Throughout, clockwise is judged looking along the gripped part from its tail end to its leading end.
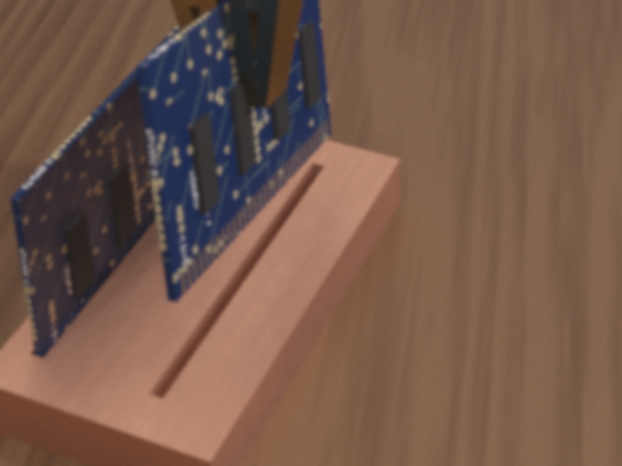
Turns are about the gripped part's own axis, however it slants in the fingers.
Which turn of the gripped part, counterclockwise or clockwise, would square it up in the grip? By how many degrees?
0°
